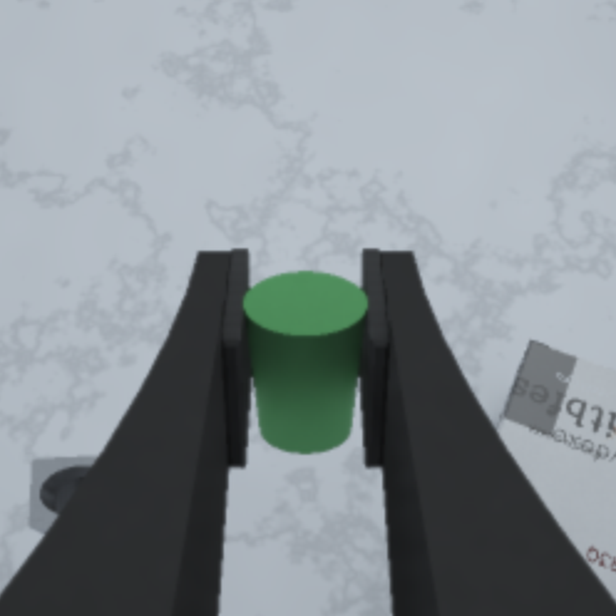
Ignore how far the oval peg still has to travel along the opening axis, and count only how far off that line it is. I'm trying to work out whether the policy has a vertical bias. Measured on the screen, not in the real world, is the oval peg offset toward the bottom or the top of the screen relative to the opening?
Top

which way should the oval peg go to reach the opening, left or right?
left

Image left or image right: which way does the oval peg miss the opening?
Image right

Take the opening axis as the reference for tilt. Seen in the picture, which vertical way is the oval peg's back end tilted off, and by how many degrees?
Up, 7°

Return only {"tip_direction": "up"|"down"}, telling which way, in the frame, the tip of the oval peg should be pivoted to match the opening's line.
{"tip_direction": "up"}
